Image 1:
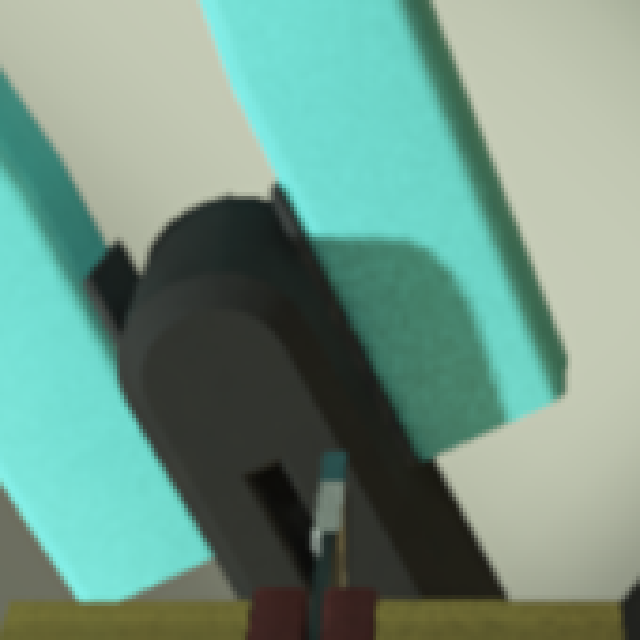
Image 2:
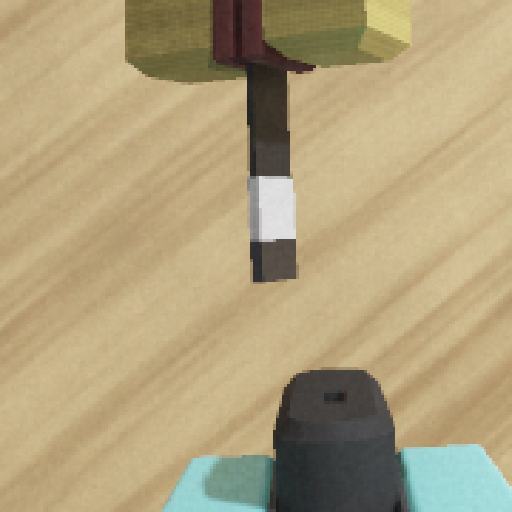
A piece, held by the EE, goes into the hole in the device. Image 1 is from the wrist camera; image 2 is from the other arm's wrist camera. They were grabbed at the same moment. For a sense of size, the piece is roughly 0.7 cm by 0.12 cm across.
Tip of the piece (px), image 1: [336, 514]
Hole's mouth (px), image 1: [297, 527]
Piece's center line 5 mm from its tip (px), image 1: [332, 554]
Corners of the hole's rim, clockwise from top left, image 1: [248, 477], [280, 462], [344, 577], [312, 591]
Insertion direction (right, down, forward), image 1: [0.00, -0.43, 0.90]
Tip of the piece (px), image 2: [275, 280]
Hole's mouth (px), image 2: [334, 395]
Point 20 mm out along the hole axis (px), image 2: [325, 201]
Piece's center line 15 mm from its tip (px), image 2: [269, 127]
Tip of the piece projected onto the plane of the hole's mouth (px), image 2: [281, 405]
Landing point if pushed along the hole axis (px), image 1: [344, 425]
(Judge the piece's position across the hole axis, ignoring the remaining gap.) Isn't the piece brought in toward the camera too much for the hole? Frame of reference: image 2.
Yes
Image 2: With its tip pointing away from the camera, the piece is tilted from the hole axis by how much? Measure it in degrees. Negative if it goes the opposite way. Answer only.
0
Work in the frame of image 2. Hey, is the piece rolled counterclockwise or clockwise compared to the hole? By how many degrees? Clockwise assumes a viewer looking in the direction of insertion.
26° clockwise
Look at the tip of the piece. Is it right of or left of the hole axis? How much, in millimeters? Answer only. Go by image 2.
5 mm left
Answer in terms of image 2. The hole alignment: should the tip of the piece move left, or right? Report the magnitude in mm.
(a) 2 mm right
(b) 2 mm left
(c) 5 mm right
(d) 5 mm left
c
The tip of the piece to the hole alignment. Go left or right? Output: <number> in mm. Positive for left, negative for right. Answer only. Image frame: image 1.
+2
